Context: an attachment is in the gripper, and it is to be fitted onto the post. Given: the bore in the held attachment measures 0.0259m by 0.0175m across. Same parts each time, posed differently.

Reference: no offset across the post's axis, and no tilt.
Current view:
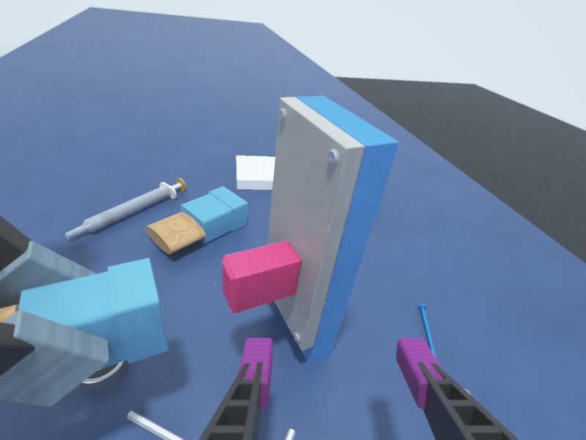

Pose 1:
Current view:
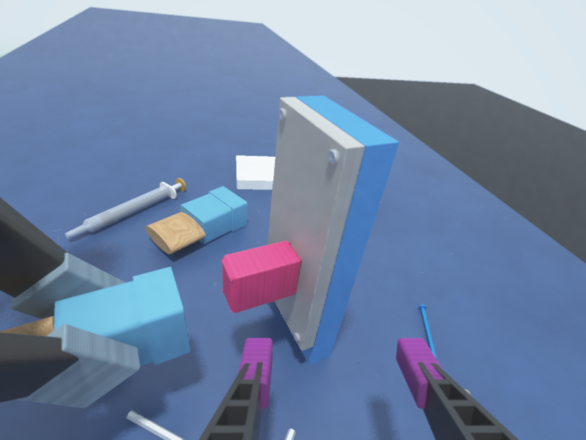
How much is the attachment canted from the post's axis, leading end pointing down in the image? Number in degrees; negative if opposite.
-1

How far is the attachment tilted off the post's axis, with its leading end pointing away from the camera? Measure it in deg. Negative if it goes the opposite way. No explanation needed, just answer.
-1

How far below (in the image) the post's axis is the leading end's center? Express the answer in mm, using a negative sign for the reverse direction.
4.8

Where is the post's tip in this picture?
(226, 285)

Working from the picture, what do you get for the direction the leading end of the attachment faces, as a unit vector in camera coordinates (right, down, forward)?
[0.89, -0.21, 0.41]

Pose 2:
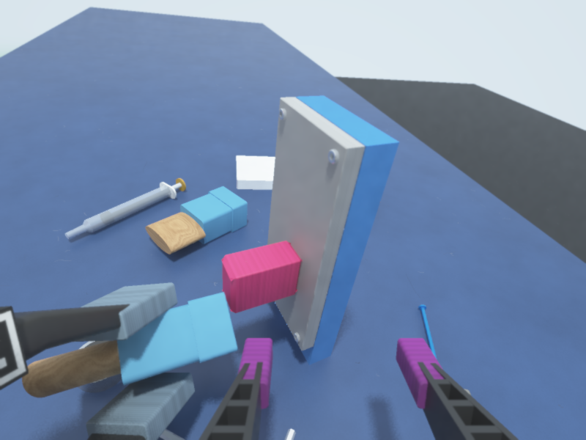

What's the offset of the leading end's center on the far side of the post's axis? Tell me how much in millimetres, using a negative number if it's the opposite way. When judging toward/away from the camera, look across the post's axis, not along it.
8.3

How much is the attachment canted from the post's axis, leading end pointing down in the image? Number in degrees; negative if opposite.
2

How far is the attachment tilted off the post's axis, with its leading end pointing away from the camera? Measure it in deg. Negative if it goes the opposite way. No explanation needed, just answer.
-4

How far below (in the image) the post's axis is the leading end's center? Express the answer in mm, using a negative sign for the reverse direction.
17.0

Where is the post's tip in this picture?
(226, 285)

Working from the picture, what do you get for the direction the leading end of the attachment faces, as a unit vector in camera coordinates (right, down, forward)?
[0.92, -0.18, 0.36]

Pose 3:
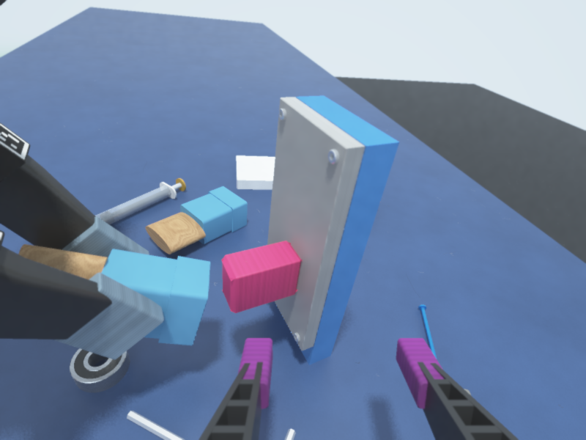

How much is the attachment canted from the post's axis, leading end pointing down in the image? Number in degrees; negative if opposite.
24

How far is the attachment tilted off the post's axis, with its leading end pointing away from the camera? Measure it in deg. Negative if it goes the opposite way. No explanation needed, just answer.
0

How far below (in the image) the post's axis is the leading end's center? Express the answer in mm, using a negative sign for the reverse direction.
4.6

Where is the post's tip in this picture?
(226, 285)

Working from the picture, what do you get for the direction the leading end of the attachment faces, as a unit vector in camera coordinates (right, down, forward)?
[0.92, 0.21, 0.32]

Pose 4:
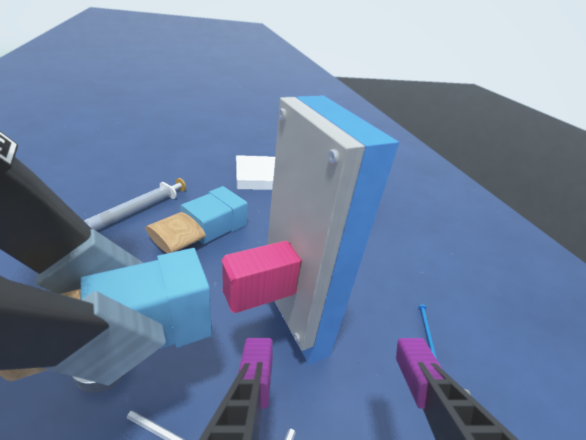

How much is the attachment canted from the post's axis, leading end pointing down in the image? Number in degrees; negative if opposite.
0

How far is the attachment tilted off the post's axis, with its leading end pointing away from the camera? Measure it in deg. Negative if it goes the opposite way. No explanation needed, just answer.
0

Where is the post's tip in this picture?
(226, 285)

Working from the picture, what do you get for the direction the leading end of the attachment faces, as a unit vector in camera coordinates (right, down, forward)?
[0.89, -0.19, 0.42]

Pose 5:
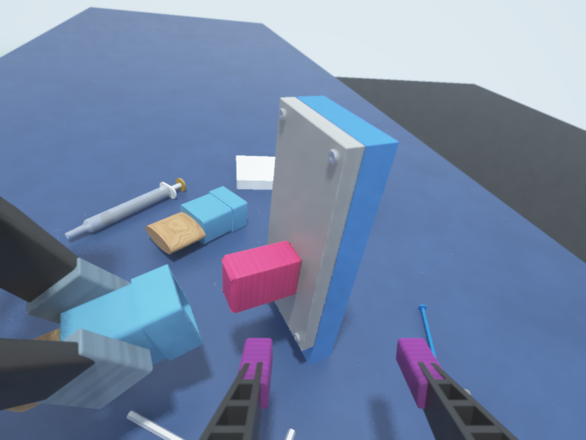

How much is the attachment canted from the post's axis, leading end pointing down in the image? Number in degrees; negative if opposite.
-9

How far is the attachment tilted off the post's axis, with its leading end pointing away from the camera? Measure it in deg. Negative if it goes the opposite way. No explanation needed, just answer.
-10

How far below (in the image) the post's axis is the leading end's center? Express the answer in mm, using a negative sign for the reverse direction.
3.3

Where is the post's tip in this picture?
(226, 285)

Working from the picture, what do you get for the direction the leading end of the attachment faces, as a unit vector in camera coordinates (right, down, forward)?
[0.88, -0.38, 0.28]

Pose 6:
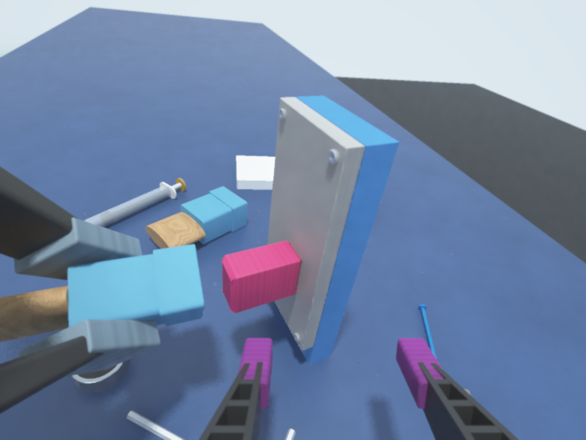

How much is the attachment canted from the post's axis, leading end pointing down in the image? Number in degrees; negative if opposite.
5

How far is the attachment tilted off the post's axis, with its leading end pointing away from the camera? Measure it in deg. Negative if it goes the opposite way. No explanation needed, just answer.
-4

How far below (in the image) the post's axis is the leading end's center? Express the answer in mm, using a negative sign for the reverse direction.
-4.1

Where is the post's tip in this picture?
(226, 285)

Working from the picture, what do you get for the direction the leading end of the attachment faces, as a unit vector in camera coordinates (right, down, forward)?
[0.93, -0.12, 0.35]

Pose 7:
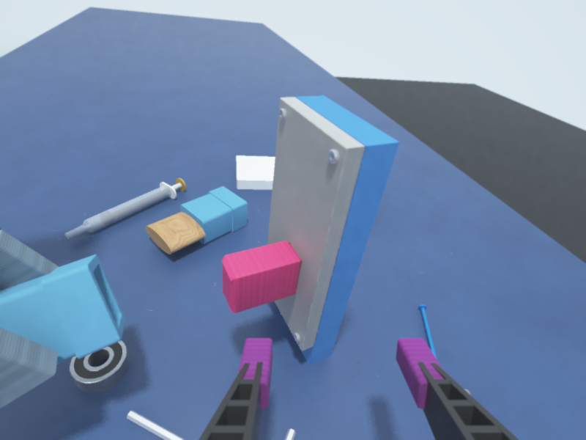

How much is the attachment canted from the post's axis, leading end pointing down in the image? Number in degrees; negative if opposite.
-8

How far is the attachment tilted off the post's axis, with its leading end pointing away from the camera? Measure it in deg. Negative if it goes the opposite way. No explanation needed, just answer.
-5

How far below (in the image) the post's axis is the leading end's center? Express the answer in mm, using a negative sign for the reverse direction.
-9.3

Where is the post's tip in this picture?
(226, 285)

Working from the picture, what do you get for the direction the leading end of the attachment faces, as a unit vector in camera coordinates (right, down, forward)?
[0.87, -0.34, 0.35]
